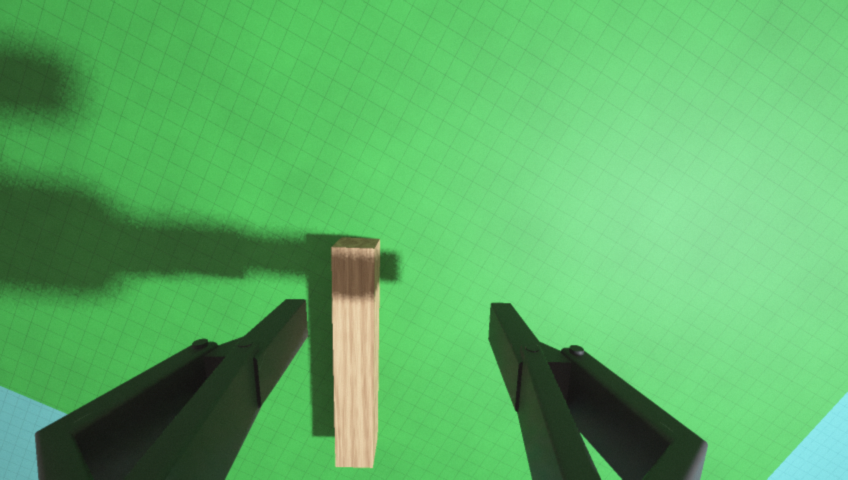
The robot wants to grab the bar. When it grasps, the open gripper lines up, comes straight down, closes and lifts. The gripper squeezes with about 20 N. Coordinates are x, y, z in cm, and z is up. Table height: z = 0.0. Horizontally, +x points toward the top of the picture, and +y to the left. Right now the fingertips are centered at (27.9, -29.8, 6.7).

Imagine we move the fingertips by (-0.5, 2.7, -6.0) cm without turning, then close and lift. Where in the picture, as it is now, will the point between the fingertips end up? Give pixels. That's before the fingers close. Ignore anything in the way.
(362, 286)

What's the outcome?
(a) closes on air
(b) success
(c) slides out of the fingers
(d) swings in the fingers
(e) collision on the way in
b

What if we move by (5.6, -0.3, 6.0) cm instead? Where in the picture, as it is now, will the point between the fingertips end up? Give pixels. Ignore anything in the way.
(389, 228)

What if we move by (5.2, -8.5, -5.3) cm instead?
(547, 198)

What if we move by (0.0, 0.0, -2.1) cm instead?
(401, 302)

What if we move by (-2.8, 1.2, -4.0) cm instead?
(384, 334)

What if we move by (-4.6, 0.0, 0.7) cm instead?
(398, 414)

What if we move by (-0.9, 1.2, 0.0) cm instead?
(374, 337)

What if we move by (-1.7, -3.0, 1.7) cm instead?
(465, 373)

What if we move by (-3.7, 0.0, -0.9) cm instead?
(400, 378)
